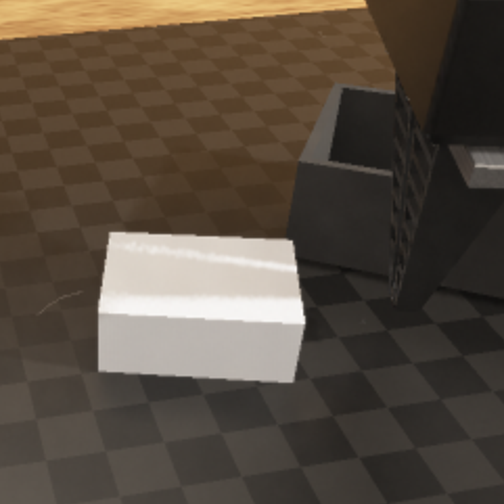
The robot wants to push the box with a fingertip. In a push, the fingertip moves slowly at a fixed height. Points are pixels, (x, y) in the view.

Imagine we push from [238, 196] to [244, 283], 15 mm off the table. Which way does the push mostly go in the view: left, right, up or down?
down

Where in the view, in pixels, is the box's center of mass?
[197, 304]

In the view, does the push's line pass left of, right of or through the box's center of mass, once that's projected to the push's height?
Right of it

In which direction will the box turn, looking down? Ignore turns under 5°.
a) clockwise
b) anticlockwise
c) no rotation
a
